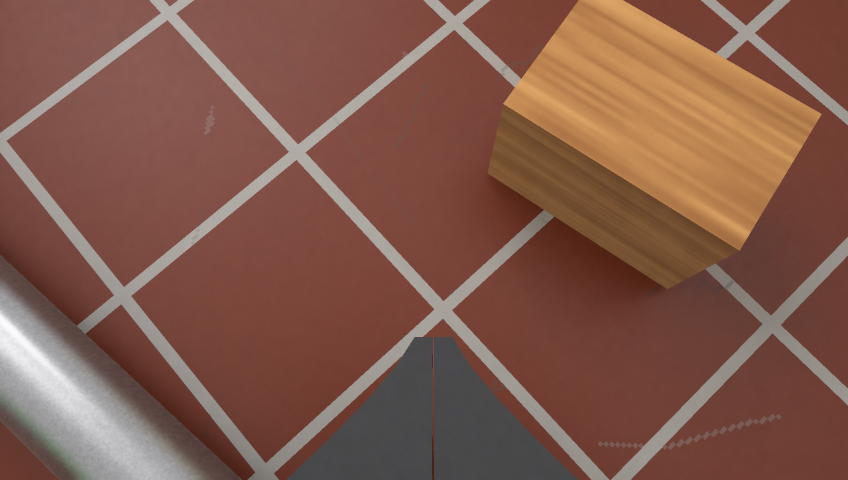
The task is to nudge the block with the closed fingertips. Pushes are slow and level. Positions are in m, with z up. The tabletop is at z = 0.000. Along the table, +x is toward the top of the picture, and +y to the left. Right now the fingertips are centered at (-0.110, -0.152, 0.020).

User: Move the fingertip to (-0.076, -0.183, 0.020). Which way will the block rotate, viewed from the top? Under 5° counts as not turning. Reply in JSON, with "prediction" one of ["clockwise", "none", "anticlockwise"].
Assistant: {"prediction": "none"}

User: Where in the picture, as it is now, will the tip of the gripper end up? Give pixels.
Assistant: (615, 167)

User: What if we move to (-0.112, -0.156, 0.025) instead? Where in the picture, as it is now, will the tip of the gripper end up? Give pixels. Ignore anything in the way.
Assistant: (454, 380)

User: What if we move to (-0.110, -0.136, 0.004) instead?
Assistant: (340, 377)

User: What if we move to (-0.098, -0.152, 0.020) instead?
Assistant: (430, 295)
